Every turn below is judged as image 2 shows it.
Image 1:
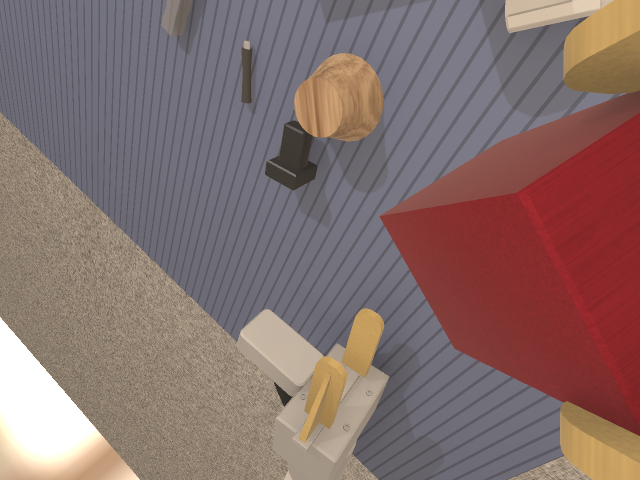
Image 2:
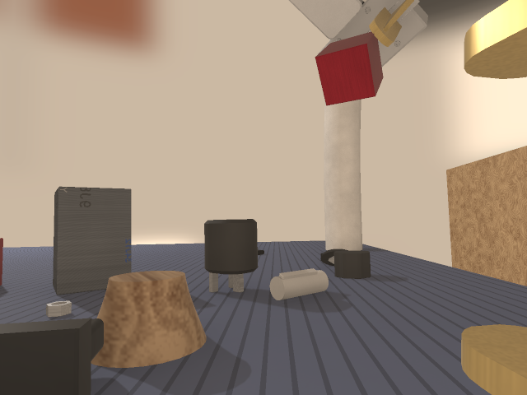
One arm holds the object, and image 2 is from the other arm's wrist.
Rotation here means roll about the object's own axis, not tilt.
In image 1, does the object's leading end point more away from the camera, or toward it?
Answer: away
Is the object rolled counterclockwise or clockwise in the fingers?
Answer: clockwise
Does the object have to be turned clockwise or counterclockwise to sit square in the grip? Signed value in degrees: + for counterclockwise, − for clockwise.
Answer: 32
